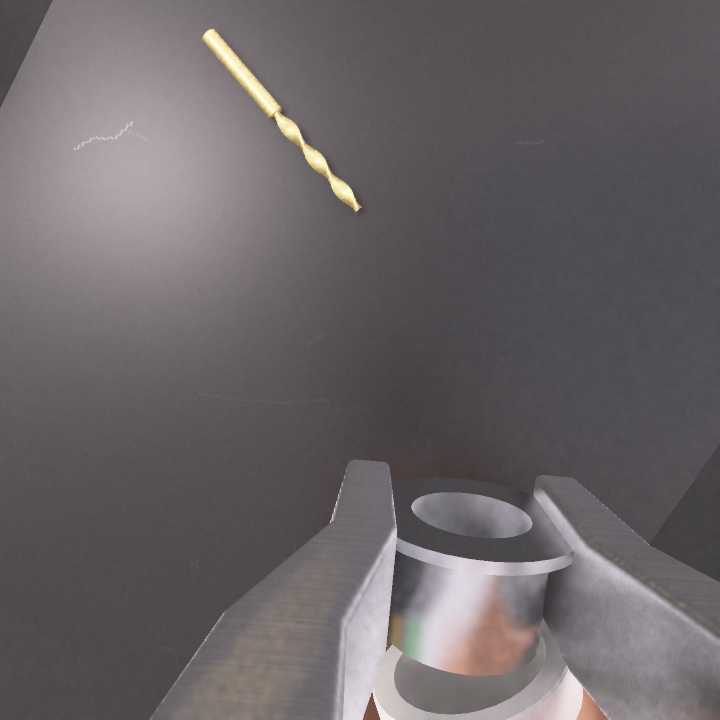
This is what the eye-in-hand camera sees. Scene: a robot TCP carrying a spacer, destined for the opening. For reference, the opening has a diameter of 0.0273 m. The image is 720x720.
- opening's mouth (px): (468, 659)
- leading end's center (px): (458, 627)
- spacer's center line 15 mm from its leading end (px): (467, 545)
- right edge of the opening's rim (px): (542, 637)
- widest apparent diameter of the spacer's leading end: 161 px
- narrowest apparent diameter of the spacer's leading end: 81 px
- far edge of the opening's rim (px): (455, 618)
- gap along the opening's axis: 7.0 mm
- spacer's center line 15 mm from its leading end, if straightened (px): (433, 548)
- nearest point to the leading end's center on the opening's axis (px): (457, 623)
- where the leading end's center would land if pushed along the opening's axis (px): (469, 662)
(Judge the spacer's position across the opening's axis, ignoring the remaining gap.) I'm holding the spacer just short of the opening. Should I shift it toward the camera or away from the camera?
I should shift it away from the camera.
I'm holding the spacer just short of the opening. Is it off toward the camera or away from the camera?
It's off toward the camera.
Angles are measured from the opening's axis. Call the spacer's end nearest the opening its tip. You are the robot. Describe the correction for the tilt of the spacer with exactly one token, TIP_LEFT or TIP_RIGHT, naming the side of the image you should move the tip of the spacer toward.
TIP_RIGHT
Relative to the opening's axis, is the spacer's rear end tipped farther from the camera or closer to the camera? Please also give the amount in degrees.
1° closer
